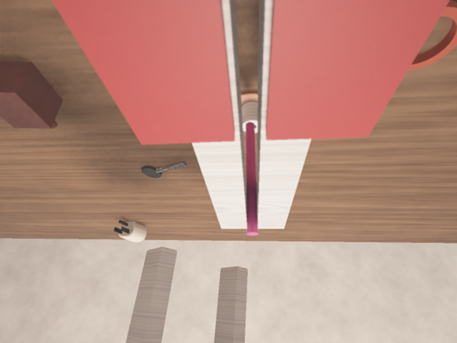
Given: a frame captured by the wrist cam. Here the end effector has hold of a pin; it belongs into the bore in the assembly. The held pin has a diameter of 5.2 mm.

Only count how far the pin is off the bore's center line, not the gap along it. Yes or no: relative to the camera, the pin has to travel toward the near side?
No
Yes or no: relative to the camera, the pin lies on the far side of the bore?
No
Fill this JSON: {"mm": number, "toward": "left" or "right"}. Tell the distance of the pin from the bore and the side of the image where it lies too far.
{"mm": 1.2, "toward": "left"}
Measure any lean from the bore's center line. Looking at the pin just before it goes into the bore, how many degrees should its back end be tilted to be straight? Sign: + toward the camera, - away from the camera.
-3°
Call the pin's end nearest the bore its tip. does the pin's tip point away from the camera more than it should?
yes
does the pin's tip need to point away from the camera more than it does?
no
